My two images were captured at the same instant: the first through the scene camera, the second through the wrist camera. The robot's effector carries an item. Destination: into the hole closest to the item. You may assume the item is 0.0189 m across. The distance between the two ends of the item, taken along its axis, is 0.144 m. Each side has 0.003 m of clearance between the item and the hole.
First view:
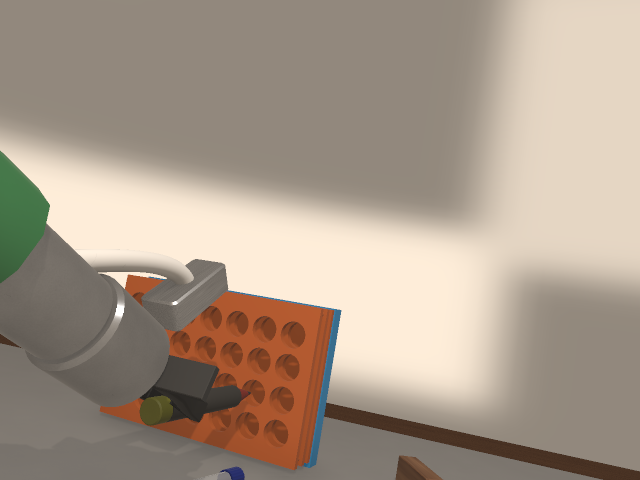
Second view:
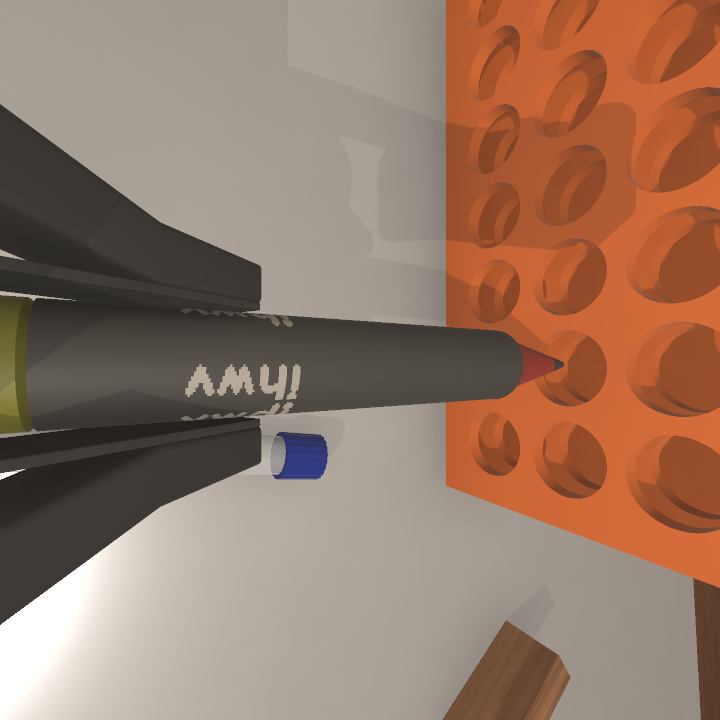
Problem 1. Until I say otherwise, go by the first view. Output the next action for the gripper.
It's lined up and straight, so guide it straight in.
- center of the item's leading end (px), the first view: (249, 392)
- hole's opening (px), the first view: (252, 393)
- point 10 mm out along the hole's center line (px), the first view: (247, 394)
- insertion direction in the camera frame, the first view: [0.36, 0.16, 0.92]
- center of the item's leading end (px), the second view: (561, 364)
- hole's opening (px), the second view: (566, 368)
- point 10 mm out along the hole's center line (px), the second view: (548, 368)
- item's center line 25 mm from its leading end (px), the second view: (511, 364)
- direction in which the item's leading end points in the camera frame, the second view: [0.85, 0.00, 0.53]
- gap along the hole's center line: 4 mm
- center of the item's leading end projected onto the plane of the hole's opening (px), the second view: (567, 364)
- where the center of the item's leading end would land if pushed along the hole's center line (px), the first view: (251, 392)

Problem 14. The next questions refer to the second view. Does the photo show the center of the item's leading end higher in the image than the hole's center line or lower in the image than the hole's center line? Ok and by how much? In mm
1 mm higher
